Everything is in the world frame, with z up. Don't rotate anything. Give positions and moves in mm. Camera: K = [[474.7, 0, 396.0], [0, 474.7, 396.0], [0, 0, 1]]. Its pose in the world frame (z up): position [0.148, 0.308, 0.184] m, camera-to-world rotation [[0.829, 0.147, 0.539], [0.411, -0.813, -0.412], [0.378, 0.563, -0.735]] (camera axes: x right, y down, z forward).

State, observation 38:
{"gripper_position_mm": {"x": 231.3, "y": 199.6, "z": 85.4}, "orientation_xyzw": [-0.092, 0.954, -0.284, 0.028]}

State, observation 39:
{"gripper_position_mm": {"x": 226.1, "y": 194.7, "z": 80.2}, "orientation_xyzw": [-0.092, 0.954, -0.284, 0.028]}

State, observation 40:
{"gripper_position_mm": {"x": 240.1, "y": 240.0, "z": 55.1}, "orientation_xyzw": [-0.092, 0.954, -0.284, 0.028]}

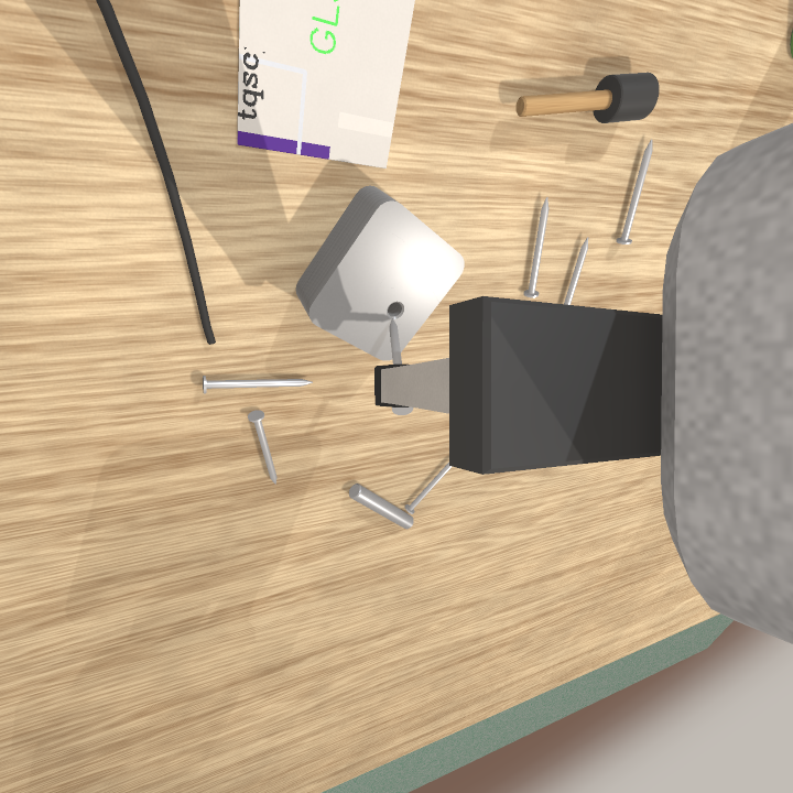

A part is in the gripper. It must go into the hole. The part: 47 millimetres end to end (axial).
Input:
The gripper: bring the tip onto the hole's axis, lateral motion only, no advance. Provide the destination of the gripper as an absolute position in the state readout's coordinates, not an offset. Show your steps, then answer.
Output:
Now at {"x": 240.1, "y": 240.0, "z": 55.1}
Move by {"x": -0.2, "y": 3.7, "z": 0.0}
x: 240.1 - 0.2 = 239.9
y: 240.0 + 3.7 = 243.7
z: 55.1 + 0.0 = 55.1
Answer: {"x": 239.9, "y": 243.7, "z": 55.1}
